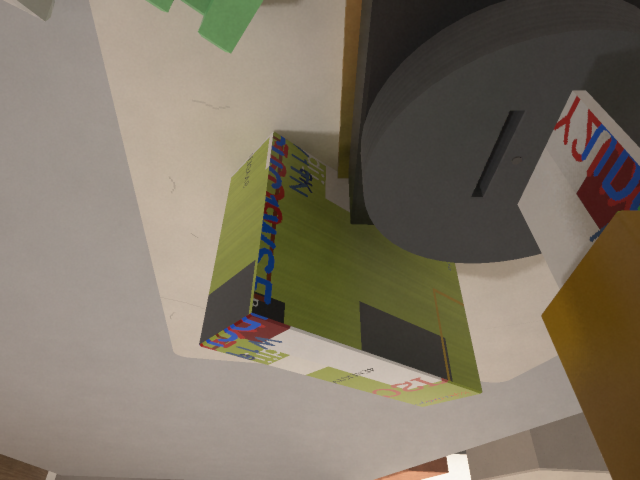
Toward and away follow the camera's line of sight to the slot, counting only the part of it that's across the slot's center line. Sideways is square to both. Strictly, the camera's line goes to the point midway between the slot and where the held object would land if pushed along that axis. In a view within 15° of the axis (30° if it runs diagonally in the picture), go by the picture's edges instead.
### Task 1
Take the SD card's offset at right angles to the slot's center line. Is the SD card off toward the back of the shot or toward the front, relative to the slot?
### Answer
Toward the front

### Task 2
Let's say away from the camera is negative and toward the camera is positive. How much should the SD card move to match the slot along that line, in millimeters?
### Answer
-8 mm

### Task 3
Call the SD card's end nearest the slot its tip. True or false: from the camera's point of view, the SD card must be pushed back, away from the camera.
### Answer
True

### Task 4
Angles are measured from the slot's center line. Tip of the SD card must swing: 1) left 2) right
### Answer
2

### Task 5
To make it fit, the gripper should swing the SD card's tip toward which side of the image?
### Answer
Right

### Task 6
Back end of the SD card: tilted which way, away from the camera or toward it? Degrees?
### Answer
Toward the camera, 6°

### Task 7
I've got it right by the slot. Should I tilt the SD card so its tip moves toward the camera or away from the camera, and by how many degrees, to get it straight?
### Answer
Tip toward the camera, 6°

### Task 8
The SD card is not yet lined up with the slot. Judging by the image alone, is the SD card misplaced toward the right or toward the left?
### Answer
Toward the right

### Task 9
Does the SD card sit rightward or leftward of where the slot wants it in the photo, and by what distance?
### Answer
Rightward, 9 mm
